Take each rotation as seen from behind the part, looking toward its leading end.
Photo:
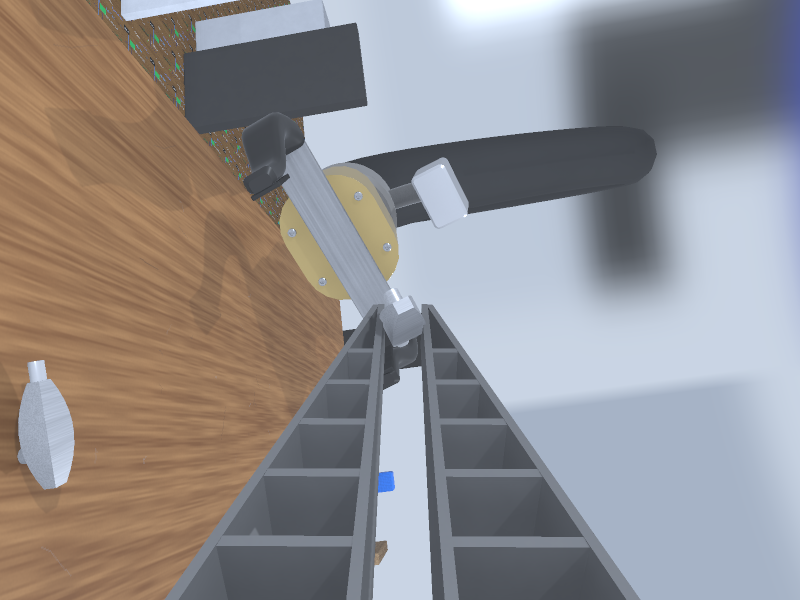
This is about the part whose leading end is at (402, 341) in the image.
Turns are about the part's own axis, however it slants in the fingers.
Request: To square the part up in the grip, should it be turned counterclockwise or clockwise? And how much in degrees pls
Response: Clockwise, 27 deg
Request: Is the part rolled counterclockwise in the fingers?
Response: Yes
